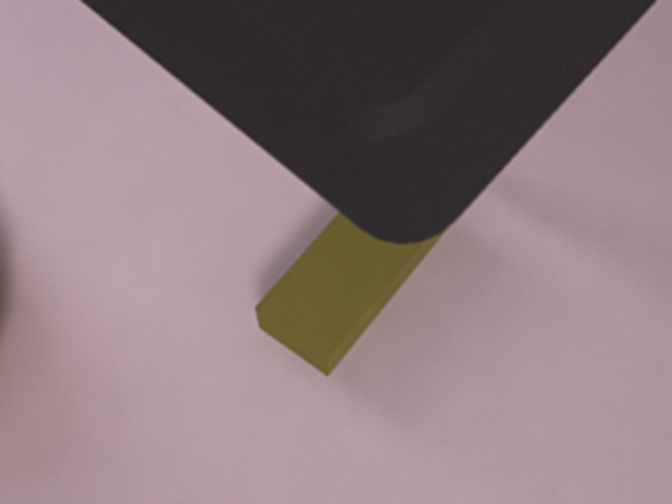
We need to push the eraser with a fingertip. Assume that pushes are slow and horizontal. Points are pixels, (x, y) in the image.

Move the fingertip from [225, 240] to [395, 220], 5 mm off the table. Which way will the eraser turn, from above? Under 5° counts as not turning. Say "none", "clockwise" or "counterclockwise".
clockwise
